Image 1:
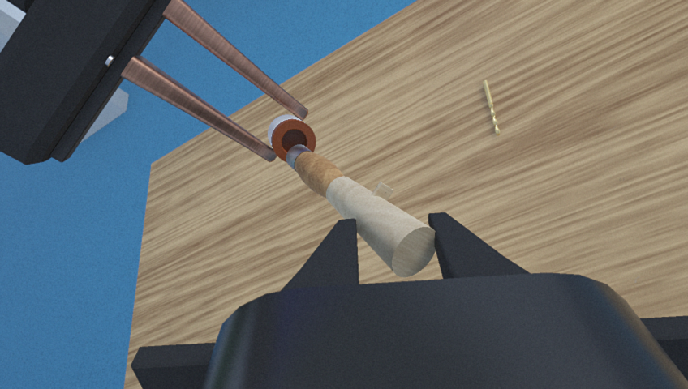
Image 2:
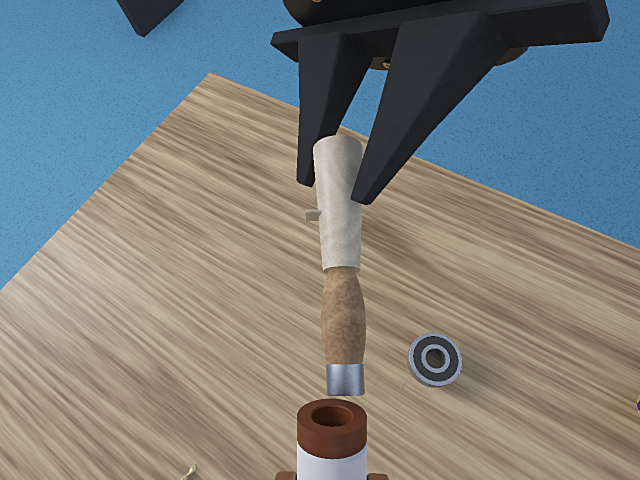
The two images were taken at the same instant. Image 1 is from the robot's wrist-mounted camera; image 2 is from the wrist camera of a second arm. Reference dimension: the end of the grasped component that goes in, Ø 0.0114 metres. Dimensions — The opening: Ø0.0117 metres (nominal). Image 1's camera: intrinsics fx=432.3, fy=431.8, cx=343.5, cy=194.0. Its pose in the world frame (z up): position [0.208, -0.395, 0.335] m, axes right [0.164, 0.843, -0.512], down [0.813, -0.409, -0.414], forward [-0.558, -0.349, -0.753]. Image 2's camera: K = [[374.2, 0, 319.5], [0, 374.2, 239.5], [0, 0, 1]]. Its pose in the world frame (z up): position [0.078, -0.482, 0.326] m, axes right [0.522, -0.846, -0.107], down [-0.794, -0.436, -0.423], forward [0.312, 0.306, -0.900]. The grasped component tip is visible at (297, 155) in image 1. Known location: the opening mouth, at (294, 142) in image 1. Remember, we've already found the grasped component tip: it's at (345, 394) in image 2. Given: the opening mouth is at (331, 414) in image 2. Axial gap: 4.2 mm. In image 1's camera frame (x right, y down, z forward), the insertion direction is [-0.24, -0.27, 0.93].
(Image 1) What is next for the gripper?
Swing the grasped component's tail end 18 deg left and 12 deg up in the image, pivoting on its tip. Shift the grasped component 5.6 mm up in the image. Then guide it straight in.
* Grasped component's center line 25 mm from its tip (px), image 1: (323, 177)
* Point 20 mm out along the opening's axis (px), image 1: (301, 149)
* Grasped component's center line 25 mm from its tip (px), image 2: (343, 310)
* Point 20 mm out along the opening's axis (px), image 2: (331, 346)
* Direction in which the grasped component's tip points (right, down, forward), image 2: [0.01, 0.95, -0.32]
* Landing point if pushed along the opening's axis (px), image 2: (345, 408)
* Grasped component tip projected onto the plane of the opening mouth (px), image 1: (295, 154)

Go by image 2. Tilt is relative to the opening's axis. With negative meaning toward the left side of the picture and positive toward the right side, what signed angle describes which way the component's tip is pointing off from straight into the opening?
+2°

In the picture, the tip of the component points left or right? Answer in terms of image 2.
right

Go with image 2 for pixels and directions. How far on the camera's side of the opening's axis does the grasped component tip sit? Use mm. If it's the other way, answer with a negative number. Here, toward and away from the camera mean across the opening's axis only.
-3.8

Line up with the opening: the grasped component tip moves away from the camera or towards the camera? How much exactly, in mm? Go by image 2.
3.8 mm towards
